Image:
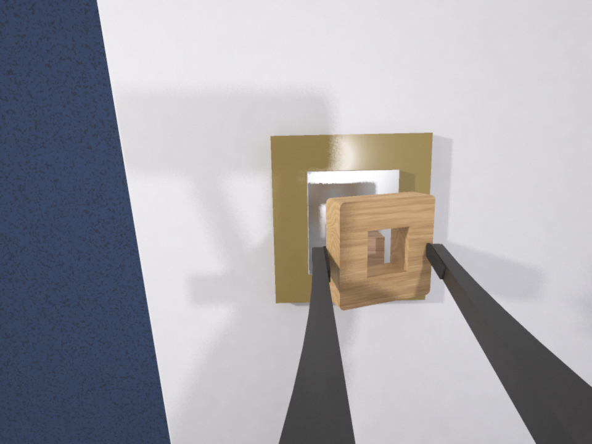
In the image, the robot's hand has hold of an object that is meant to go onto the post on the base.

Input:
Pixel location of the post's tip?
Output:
[365, 255]
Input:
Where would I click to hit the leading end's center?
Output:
[371, 244]
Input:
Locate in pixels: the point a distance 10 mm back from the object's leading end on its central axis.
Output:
[383, 249]
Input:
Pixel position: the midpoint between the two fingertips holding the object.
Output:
[375, 250]
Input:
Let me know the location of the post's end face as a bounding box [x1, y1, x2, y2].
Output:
[347, 237, 384, 273]
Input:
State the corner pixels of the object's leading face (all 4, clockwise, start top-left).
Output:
[325, 198], [415, 191], [411, 284], [326, 298]
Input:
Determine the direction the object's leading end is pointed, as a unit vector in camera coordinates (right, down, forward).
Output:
[-0.34, -0.19, 0.92]
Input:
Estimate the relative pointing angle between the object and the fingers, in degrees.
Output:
24
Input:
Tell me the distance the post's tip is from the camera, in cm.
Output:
21.2 cm
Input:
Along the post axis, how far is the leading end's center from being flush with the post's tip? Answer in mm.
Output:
26.1 mm
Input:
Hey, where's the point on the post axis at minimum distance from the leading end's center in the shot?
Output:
[376, 270]
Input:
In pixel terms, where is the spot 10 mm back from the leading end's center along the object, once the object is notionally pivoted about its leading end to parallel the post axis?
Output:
[376, 249]
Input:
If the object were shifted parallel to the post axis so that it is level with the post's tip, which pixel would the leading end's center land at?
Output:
[361, 232]
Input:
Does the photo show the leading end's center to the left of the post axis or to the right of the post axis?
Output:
left
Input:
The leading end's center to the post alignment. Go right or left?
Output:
right
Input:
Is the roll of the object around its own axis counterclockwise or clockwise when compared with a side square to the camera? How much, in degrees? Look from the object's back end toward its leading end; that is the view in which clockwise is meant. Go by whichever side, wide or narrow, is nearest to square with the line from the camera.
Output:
28° counterclockwise
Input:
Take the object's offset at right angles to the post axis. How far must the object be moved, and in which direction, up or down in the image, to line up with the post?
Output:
13.0 mm down
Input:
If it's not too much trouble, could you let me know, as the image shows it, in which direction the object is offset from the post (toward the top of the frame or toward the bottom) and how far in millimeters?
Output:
Toward the top of the frame, 13.0 mm
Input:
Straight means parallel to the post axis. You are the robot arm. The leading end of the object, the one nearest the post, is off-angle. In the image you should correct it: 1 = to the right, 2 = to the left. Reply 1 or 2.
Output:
1
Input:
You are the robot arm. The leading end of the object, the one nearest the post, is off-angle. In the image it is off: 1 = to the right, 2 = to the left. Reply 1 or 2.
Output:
2
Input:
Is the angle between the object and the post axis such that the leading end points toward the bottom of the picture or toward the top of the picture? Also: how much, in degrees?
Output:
1° up
